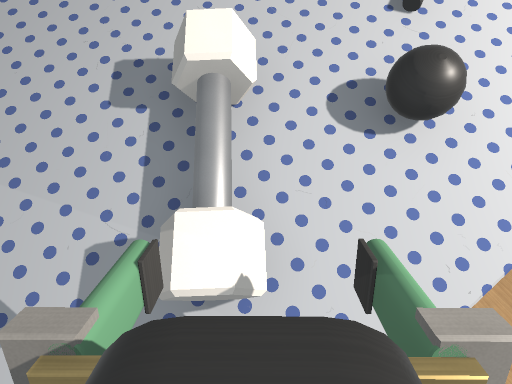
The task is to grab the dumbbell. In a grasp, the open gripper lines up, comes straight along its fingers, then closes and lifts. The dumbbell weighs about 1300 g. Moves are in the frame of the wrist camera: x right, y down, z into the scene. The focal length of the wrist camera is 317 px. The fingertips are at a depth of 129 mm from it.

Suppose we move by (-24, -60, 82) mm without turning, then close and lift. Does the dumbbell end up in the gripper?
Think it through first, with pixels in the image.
Open fingertips: (162, 145) and (280, 144)
Their height above the table: 24 mm
Way in: clear.
The fingers overlap it by 28 mm from their tips.
Width at the pads: 24 mm
Once gripped, the pads press on it head-on.
Weight: about 1300 g
Center of mass: (213, 146)
The pads can hold that.
Answer: Yes.

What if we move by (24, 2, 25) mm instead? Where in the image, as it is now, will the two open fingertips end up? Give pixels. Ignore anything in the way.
(225, 256) and (388, 256)

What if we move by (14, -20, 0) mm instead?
(195, 214) and (390, 213)
